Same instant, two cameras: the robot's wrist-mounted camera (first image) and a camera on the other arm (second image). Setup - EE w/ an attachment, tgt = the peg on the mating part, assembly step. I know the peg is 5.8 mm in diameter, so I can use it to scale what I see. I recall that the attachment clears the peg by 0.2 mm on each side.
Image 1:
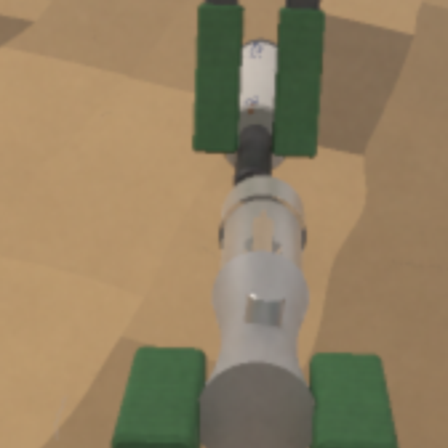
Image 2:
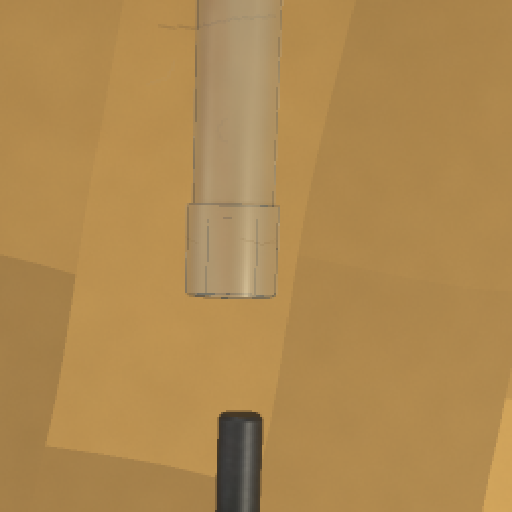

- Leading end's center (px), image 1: (263, 216)
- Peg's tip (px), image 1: (252, 187)
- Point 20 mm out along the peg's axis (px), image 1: (249, 221)
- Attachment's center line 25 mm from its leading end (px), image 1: (261, 267)
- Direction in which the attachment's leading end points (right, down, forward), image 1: [0.02, -0.34, 0.94]
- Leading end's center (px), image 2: (230, 295)
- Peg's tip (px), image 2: (241, 414)
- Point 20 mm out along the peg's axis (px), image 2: (246, 254)
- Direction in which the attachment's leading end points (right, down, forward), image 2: [-0.03, 0.97, 0.25]
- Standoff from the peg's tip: 1.49 cm
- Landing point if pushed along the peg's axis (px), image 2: (227, 413)
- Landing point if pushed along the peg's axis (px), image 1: (264, 190)

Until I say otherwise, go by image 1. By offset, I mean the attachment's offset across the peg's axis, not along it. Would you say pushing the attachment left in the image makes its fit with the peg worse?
No

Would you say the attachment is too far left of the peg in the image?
No

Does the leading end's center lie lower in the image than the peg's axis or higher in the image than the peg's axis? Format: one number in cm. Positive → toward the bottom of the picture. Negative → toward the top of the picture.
0.05

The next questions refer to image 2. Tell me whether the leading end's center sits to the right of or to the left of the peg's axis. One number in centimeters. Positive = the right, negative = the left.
-0.18
